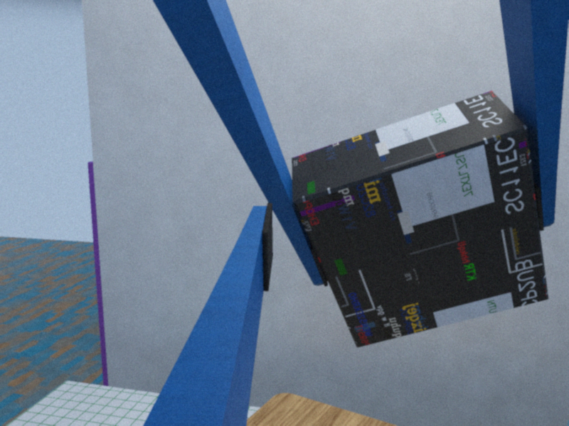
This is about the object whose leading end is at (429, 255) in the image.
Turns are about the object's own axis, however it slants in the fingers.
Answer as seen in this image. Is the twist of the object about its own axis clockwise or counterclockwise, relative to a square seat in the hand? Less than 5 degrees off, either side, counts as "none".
none

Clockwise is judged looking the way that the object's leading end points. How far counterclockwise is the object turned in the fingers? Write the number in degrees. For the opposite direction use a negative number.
-2

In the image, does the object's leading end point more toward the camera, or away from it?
Toward

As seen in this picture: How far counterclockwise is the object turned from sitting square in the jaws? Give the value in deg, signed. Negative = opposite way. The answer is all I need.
2

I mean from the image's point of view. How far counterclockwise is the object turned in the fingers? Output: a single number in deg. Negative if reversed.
2
